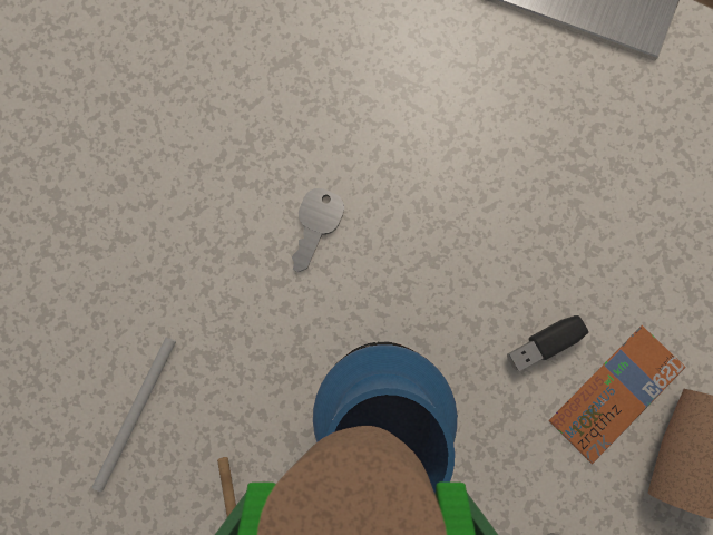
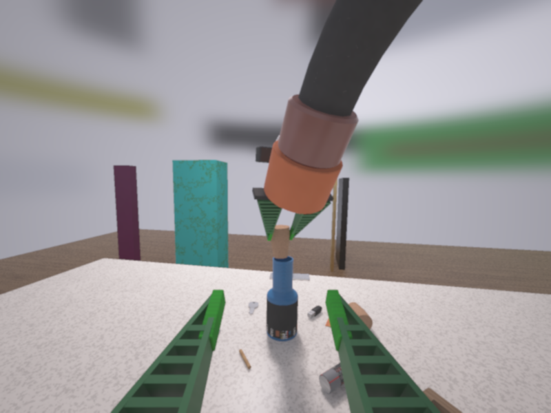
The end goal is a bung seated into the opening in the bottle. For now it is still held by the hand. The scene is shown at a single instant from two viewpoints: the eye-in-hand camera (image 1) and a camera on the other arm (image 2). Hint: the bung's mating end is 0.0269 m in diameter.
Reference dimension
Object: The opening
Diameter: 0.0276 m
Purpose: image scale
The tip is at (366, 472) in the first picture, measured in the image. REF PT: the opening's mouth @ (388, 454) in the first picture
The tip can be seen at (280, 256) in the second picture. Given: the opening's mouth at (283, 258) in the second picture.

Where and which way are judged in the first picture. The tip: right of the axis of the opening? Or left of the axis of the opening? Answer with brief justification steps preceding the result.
Tip at (366, 472), opening at (388, 454)
Gap along the axis ≈ 5.2 mm
Pushed straight in, it lands at (367, 467)
Its miss has a component of 22.0 px left
Scale that way ≈ 4.28 px/mm
Offset = 22.0 / 4.28 = 5.1 mm
Final answer: left

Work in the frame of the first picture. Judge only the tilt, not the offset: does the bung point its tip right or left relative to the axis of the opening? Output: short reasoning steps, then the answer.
Tip at (366, 472)
30 mm back along its center line: (357, 514)
If it were straight, that would be at (364, 514)
The difference has a component of 6.5 px left
At about 5.77 px/mm, that's 6.5 / 5.77 = 1.1 mm
Its back end leans asin(1.1 / 30) = 2° that way, so its tip points right
Final answer: right

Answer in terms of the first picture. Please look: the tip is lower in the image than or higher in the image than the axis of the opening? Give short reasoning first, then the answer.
Tip at (366, 472), opening at (388, 454)
Gap along the axis ≈ 5.2 mm
Pushed straight in, it lands at (367, 467)
Its miss has a component of 12.4 px down in the image
Scale that way ≈ 4.41 px/mm
Offset = 12.4 / 4.41 = 2.8 mm
Final answer: lower

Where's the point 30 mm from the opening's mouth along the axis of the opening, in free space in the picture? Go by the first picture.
(392, 490)

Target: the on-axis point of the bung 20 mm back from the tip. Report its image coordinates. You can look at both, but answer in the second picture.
(280, 243)

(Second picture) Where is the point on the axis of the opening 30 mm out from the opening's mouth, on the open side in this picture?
(283, 239)

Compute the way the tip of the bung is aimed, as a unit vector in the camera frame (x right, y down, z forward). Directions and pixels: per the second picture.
[0.02, 0.99, 0.11]

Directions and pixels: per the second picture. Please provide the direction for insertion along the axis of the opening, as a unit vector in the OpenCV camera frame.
[-0.01, 0.99, 0.10]

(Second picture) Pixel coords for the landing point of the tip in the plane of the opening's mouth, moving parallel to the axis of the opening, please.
(280, 259)
